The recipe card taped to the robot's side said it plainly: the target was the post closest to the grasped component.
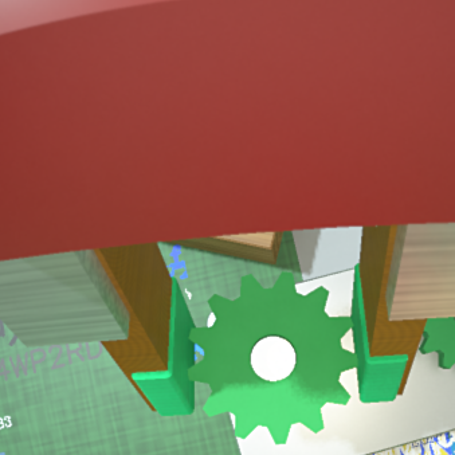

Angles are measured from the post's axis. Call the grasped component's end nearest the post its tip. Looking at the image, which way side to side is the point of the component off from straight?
Left
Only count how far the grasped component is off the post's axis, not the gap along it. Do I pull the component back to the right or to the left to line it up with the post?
right
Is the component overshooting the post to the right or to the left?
left
